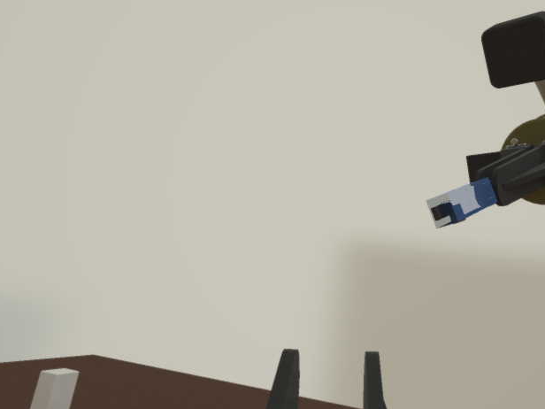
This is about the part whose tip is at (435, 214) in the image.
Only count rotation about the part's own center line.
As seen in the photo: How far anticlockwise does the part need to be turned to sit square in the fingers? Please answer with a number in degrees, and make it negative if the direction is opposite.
-14
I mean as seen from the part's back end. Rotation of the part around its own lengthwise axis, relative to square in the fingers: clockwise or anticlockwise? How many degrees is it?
Clockwise, 14°
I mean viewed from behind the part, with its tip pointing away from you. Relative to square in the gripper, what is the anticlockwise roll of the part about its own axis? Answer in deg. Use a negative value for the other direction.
-14
